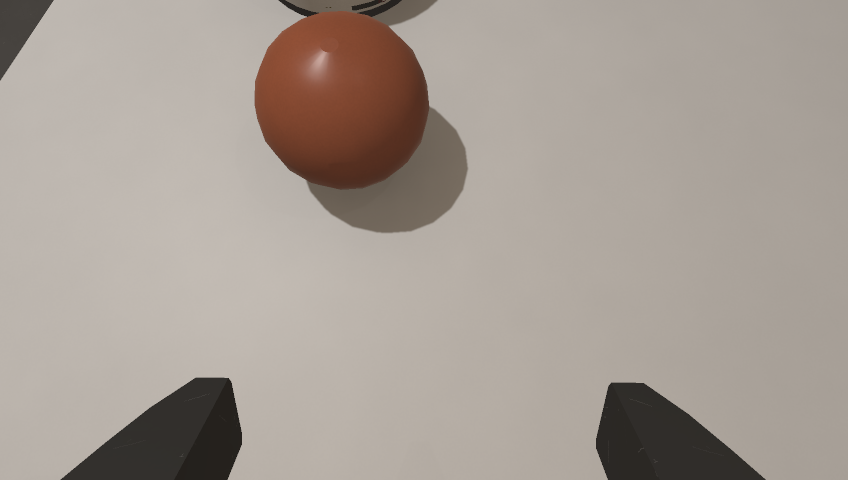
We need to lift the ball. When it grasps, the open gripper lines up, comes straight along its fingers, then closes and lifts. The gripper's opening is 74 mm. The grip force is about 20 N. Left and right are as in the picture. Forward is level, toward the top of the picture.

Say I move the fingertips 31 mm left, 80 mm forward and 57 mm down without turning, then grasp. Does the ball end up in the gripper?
No.

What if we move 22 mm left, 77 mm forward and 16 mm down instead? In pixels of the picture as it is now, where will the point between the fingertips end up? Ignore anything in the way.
(341, 124)

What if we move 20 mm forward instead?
(420, 313)

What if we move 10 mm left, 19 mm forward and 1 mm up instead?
(371, 314)
